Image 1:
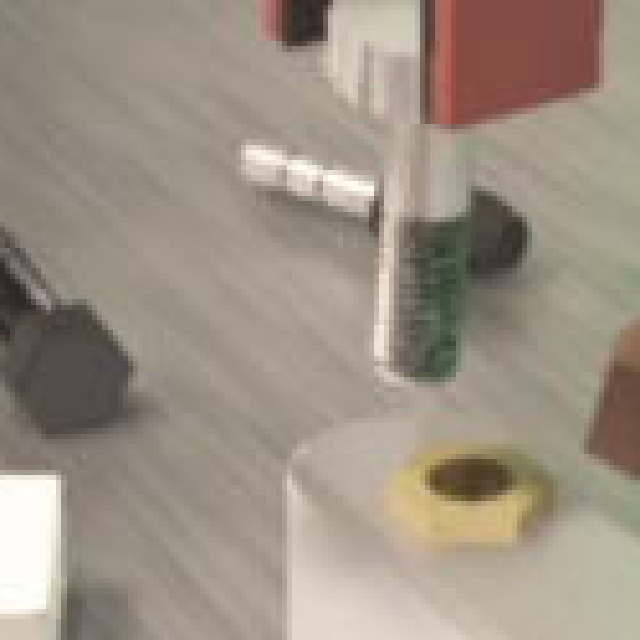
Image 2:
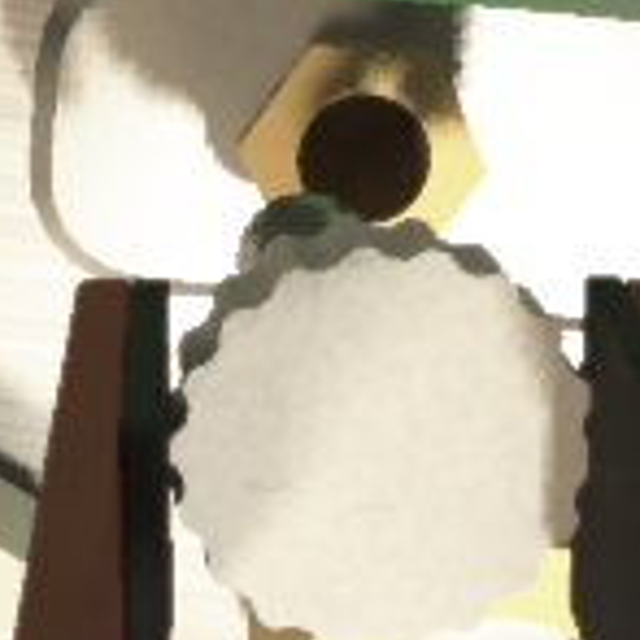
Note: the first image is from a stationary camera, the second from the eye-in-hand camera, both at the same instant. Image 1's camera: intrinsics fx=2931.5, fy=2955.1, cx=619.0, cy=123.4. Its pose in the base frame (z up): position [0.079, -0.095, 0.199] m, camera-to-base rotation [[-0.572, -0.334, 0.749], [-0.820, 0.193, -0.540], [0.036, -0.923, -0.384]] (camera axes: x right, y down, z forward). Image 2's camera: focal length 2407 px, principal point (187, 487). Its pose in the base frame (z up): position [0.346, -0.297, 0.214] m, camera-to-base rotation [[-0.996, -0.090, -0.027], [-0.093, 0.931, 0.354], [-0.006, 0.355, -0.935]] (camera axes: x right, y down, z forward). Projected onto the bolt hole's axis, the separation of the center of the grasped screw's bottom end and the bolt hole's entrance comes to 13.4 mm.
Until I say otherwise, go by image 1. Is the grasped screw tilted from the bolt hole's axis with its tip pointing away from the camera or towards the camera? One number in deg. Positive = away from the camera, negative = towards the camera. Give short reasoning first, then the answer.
Tip at (416, 367)
20 mm back along its center line: (427, 210)
If it were straight, that would be at (418, 206)
The difference has a component of 3.6 px towards the camera
At about 3.72 px/mm, that's 3.6 / 3.72 = 1.0 mm
Its tail end leans asin(1.0 / 20) = 3° that way, so its tip points away from the camera
=> 3
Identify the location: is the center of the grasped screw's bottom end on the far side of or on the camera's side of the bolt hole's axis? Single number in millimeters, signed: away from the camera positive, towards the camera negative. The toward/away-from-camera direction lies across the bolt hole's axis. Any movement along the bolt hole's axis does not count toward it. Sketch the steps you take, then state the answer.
Image 1: tip at (416, 367), bolt hole at (470, 479)
Image 2: tip at (300, 256), bolt hole at (364, 160)
Let g be the gap along the axis, d the offset away from image 1's camera, and s the offset to the right in image 1
s ≈ -6.4 mm
In image 1 it looks 12.6 mm out along the axis: 0.87 g + 0.49 d + 0.01 s = 12.6
In image 2 it looks 5.4 mm out along the axis: 0.23 g - 0.79 d - 0.57 s = 5.4
Solving: g = 13.6 mm, d = 1.7 mm
=> 1.7
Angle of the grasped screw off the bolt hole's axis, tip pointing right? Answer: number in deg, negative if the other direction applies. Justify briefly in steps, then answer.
Tip at (416, 367)
20 mm back along its center line: (427, 210)
If it were straight, that would be at (418, 206)
The difference has a component of 8.8 px right
At about 8.98 px/mm, that's 8.8 / 8.98 = 1.0 mm
Its tail end leans asin(1.0 / 20) = 3° that way, so its tip points left
=> -3
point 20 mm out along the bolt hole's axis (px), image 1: (473, 323)
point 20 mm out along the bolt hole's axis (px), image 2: (381, 226)
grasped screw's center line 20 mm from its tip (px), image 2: (333, 334)
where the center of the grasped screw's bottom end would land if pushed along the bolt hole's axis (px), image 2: (294, 210)
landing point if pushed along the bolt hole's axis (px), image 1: (415, 471)
